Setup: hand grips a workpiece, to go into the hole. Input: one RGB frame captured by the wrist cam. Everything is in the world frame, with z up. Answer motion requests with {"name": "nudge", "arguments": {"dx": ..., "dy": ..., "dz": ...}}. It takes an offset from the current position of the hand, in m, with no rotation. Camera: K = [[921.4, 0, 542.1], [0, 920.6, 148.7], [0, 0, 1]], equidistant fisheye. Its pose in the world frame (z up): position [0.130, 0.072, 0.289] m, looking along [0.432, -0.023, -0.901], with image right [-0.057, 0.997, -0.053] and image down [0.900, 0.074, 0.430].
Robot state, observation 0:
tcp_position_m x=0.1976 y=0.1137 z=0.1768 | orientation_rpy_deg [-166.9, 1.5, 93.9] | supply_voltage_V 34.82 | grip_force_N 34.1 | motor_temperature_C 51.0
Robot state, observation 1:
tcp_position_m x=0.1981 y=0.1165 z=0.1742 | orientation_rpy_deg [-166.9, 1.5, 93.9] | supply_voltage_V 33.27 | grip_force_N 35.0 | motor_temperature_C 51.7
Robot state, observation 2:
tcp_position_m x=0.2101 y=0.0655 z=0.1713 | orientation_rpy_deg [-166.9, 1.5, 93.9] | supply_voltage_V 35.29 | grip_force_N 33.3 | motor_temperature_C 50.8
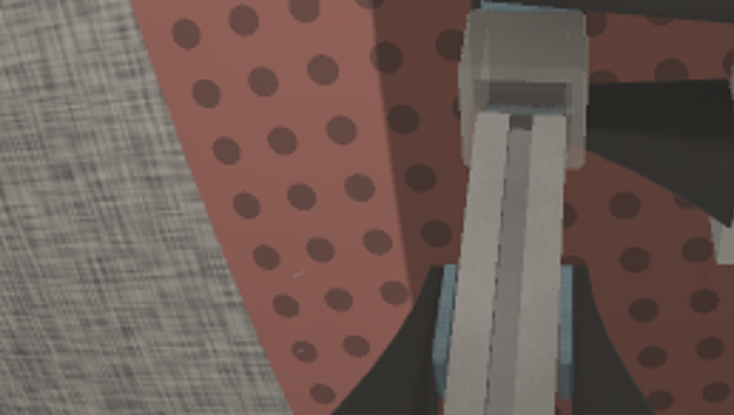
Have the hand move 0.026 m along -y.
{"name": "nudge", "arguments": {"dx": 0.0000, "dy": -0.0260, "dz": 0.0000}}
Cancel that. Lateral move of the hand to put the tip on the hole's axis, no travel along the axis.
{"name": "nudge", "arguments": {"dx": 0.0043, "dy": -0.0001, "dz": -0.0010}}
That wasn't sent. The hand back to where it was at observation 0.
{"name": "nudge", "arguments": {"dx": -0.0125, "dy": 0.0482, "dz": 0.0055}}
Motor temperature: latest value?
50.8 C
